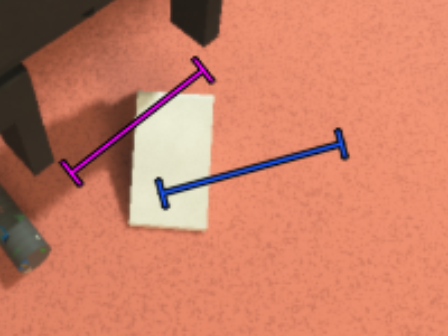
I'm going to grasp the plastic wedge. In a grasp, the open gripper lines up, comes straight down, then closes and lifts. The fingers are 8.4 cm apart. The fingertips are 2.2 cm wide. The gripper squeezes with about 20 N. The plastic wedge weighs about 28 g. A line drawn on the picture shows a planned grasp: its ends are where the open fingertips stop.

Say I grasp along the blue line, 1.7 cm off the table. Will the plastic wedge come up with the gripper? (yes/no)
no
